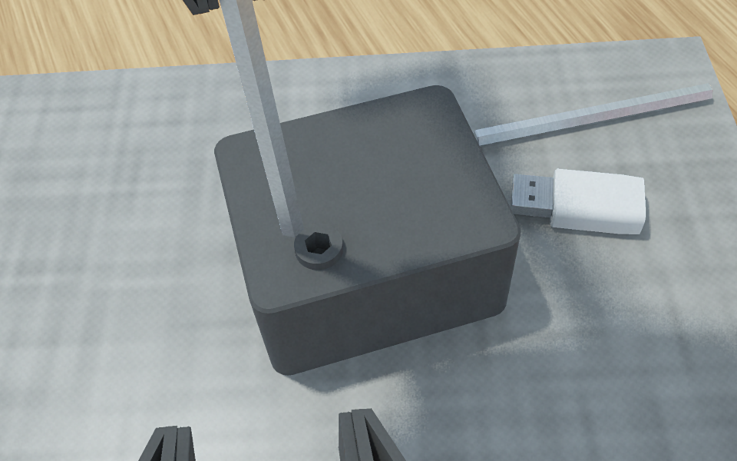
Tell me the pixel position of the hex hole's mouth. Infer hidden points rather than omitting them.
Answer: (318, 243)
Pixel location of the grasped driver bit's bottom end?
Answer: (292, 228)
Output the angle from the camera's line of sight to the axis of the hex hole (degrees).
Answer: 34 deg
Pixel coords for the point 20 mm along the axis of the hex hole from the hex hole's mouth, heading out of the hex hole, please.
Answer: (309, 192)
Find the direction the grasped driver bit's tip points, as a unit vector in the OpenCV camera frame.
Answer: [0.05, 0.57, 0.82]
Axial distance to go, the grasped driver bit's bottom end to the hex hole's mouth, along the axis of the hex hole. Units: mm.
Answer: 5 mm
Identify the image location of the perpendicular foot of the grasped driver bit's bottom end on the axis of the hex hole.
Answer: (315, 230)
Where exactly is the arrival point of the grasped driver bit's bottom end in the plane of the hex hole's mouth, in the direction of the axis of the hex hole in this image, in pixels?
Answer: (294, 240)
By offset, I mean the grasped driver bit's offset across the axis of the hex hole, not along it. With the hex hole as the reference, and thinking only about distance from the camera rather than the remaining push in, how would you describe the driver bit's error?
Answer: Further from the camera than the target
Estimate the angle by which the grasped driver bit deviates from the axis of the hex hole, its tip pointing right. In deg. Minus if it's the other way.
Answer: +1
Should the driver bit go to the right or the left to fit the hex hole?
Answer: It should go to the right.
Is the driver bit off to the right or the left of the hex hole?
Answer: It's off to the left.
